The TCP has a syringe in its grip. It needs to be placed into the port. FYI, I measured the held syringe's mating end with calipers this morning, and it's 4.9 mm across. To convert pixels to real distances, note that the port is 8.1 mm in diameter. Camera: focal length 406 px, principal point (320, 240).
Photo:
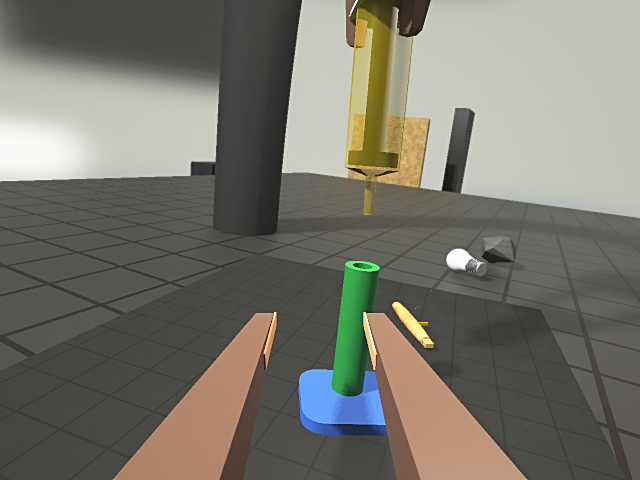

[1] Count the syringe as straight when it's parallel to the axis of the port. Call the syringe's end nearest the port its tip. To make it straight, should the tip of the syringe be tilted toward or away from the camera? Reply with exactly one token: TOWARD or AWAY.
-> AWAY
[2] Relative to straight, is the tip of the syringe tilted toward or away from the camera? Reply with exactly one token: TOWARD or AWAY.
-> TOWARD
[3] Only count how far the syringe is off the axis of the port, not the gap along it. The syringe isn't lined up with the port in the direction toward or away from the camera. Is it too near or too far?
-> Too far
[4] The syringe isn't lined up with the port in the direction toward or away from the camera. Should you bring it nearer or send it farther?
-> Nearer
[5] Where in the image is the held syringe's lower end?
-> (367, 214)
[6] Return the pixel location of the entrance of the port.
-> (362, 265)
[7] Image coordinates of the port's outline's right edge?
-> (372, 267)
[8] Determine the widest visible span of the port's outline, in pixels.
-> 20
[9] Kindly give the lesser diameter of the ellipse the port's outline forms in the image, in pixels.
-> 5
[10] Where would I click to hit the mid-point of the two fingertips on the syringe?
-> (380, 41)
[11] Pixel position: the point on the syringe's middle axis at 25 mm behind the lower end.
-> (373, 157)
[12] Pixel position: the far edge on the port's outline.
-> (362, 263)
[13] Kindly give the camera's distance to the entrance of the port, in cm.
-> 17.0 cm
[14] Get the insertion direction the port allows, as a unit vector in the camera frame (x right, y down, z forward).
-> [-0.10, 0.97, 0.23]
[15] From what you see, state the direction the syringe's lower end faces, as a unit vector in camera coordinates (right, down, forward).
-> [-0.07, 0.98, 0.18]
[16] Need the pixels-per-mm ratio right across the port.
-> 2.4
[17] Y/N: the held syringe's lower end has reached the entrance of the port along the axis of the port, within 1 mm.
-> no
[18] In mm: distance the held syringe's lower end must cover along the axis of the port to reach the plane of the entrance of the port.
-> 18.9 mm
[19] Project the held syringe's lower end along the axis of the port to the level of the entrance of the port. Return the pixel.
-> (362, 255)
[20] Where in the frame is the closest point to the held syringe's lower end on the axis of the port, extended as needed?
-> (368, 221)
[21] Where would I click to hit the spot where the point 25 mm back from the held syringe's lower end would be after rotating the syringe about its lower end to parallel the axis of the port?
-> (375, 157)
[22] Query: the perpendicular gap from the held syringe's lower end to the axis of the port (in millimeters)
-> 17.1
